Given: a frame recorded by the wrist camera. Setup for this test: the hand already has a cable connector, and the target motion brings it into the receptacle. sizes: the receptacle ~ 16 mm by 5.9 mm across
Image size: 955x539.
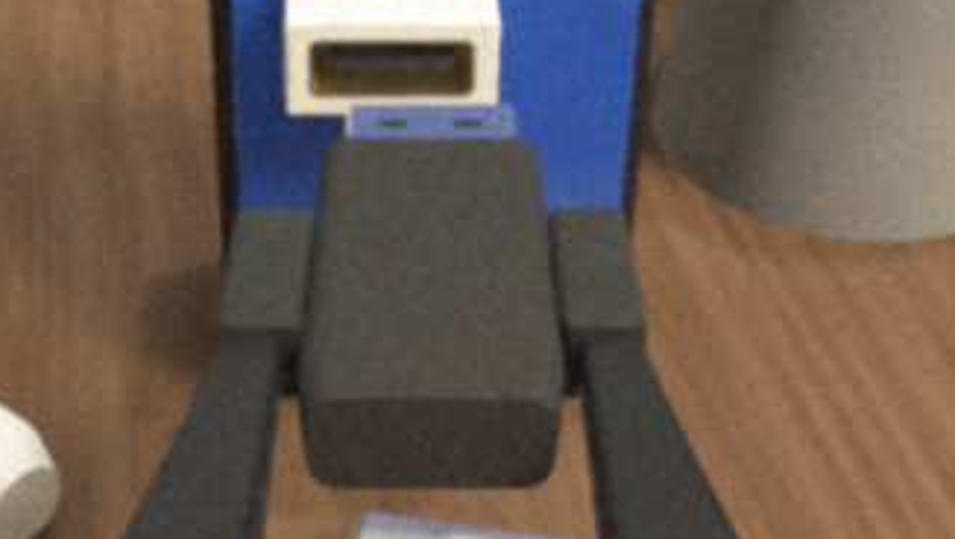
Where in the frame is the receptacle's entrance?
(391, 69)

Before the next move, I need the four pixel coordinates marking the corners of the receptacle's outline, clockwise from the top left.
(311, 43), (472, 43), (470, 93), (312, 94)

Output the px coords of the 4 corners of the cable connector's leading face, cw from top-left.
(347, 102), (513, 102), (512, 155), (348, 155)

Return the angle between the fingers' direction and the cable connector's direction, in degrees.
0

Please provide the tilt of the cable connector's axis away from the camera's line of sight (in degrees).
27

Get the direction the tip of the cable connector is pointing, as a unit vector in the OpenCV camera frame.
[0.00, -0.43, 0.90]

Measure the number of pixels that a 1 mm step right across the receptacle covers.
10.0

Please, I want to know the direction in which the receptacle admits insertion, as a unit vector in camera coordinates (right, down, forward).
[-0.04, -0.52, 0.85]

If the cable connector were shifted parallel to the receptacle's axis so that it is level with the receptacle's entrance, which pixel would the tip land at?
(425, 69)

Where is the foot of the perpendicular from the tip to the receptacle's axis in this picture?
(394, 128)

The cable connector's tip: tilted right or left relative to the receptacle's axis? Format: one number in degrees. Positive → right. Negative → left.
2

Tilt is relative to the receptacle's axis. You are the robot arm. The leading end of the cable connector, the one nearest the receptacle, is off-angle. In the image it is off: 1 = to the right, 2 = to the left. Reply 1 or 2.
1

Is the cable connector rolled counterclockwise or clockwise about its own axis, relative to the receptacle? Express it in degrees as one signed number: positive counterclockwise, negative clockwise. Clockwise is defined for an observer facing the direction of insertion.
1

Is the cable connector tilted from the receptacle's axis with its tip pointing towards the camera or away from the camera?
Away
